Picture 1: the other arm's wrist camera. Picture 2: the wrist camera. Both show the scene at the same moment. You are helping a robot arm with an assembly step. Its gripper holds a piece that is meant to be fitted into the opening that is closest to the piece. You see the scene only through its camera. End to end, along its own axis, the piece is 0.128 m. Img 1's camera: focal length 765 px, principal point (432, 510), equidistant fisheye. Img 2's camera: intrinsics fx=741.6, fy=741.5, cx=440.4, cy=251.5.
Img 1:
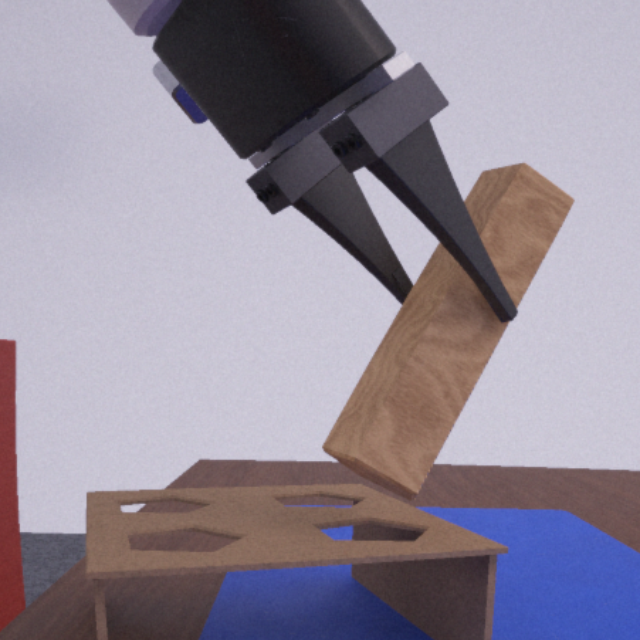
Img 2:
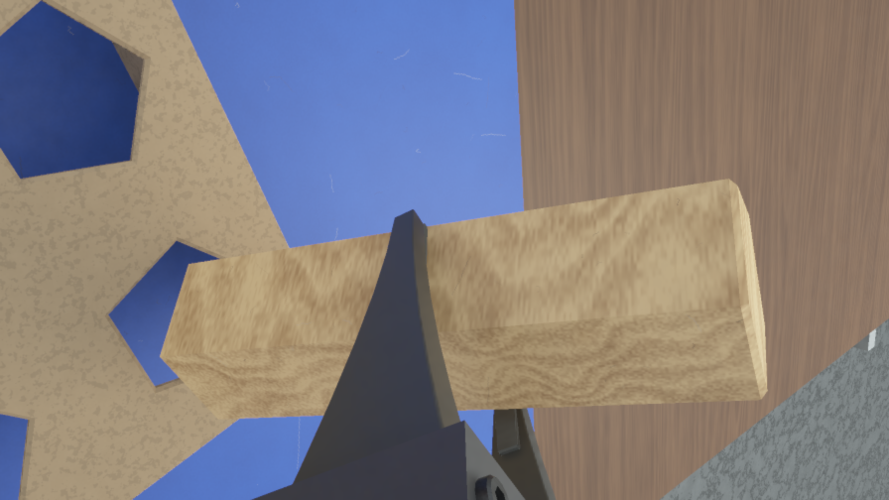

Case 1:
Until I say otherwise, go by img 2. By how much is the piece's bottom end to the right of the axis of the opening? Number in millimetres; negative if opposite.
-1
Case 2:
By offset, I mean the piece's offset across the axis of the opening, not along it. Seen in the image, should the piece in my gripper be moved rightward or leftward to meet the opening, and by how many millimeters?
Rightward, 1 mm
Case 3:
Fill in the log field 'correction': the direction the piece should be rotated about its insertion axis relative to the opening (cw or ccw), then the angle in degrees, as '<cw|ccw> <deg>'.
cw 10
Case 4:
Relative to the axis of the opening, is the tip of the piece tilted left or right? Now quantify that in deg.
Left, 26°
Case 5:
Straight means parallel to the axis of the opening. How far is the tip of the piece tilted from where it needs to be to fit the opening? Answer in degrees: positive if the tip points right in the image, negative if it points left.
-26°
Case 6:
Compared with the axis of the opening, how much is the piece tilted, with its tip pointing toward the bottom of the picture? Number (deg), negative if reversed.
+13
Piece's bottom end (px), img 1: (371, 477)
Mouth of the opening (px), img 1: (371, 529)
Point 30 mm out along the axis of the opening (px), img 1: (374, 444)
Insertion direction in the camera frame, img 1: [-0.04, 0.98, 0.18]
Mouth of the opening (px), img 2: (191, 316)
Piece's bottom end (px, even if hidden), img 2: (217, 336)
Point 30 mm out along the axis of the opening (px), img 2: (239, 347)
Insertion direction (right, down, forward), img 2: [-0.64, -0.19, 0.74]
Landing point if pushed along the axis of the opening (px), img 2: (189, 317)
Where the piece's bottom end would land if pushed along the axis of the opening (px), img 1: (370, 529)
